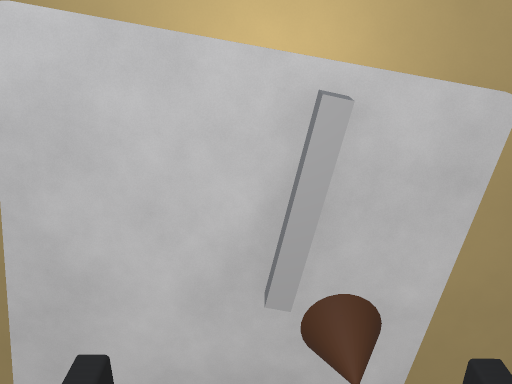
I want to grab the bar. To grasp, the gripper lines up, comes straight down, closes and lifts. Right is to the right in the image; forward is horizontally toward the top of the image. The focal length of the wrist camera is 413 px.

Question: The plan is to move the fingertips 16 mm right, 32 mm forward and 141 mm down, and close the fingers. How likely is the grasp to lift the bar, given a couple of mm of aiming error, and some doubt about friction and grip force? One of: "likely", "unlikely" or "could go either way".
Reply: likely
